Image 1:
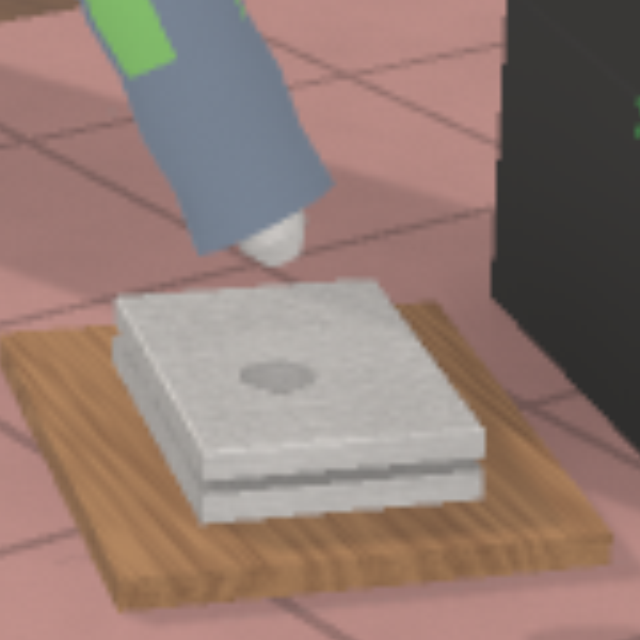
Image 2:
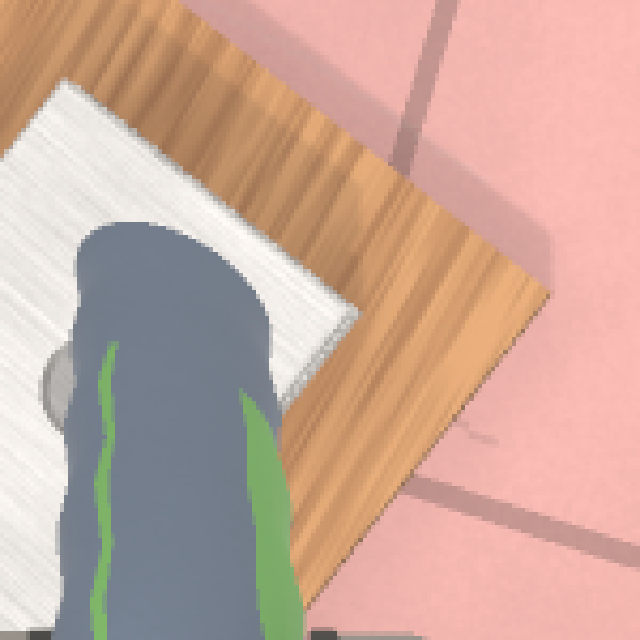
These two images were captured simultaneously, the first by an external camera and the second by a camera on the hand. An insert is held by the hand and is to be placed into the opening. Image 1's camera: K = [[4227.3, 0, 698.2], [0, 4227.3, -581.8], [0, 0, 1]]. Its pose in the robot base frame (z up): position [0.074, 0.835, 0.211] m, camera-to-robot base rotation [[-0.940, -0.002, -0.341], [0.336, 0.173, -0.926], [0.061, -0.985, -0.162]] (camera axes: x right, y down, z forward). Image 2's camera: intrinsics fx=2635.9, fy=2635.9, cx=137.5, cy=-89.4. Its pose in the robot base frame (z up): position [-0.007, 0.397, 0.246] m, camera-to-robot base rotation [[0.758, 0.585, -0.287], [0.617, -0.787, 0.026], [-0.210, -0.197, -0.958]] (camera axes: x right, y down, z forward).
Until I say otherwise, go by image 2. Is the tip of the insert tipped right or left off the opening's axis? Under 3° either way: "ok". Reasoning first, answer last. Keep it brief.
Tip at (172, 277)
50 mm back along its center line: (181, 575)
If it were straight, that would be at (17, 227)
The difference has a component of 143.4 px right
At about 15.3 px/mm, that's 143.4 / 15.3 = 9.4 mm
Its rear end leans asin(9.4 / 50) = 11° that way, so its tip points left
=> left
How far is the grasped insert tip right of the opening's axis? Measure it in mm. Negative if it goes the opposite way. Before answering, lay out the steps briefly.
Tip at (172, 277), opening at (91, 389)
Gap along the axis ≈ 20.3 mm
Pushed straight in, it lands at (217, 291)
Its miss has a component of 126.5 px right
Scale that way ≈ 10.94 px/mm
Offset = 126.5 / 10.94 = 11.6 mm
=> 11.6
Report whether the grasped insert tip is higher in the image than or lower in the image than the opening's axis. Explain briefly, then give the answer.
Tip at (172, 277), opening at (91, 389)
Gap along the axis ≈ 20.3 mm
Pushed straight in, it lands at (217, 291)
Its miss has a component of 96.6 px up in the image
Scale that way ≈ 11.31 px/mm
Offset = 96.6 / 11.31 = 8.5 mm
=> higher
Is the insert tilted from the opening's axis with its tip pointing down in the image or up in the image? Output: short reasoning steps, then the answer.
Tip at (172, 277)
50 mm back along its center line: (181, 575)
If it were straight, that would be at (17, 227)
The difference has a component of 346.8 px down in the image
At about 15.96 px/mm, that's 346.8 / 15.96 = 21.7 mm
Its rear end leans asin(21.7 / 50) = 26° that way, so its tip points up in the image
=> up
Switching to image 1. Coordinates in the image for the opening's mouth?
(278, 375)
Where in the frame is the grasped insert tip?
(285, 258)
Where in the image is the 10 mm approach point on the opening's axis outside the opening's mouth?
(282, 296)
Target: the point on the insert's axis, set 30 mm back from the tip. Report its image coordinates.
(175, 27)
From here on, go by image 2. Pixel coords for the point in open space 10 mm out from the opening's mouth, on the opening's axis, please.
(64, 386)
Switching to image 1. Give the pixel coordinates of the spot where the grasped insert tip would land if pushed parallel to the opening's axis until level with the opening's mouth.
(277, 423)
